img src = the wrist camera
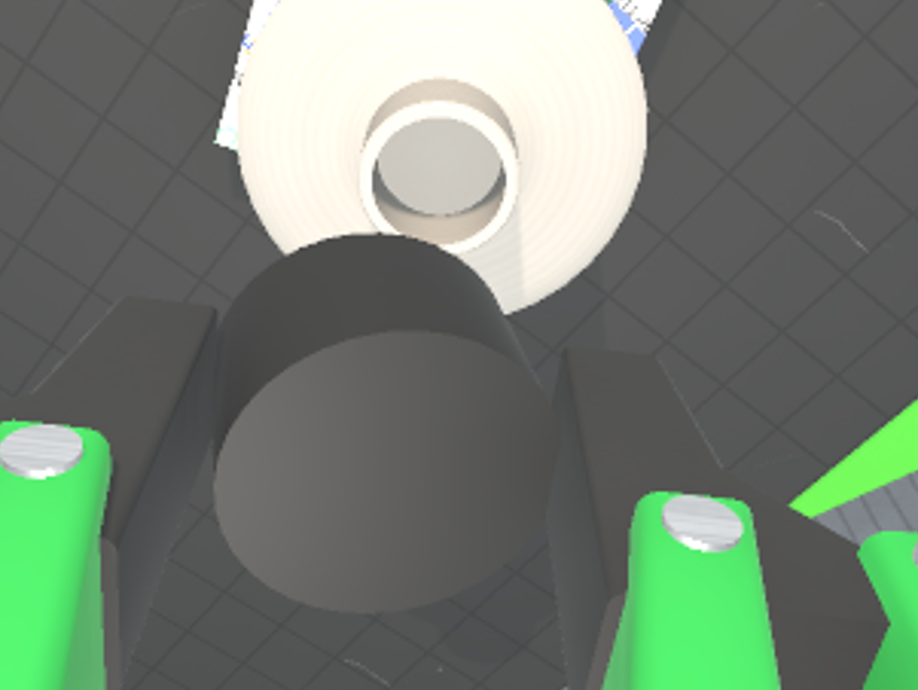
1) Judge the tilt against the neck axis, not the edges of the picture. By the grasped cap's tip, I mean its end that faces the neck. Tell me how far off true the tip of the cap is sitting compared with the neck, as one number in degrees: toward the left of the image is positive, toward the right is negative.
13°
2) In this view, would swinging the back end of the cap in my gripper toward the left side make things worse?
No
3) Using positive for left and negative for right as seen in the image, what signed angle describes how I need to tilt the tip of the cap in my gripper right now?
-13°
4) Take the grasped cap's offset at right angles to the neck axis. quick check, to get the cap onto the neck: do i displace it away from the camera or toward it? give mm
toward the camera, 2.1 mm
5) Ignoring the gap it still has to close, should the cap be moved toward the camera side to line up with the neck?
Yes
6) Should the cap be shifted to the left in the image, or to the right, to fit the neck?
It should be shifted to the right.
